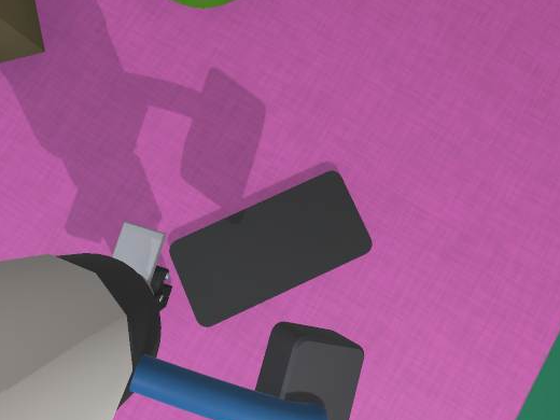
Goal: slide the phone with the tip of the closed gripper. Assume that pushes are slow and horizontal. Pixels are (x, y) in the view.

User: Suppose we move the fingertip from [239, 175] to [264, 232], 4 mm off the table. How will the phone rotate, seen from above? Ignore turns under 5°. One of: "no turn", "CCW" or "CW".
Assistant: no turn

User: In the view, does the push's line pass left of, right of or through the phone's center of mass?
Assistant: Through it

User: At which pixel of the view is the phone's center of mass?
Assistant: [271, 246]
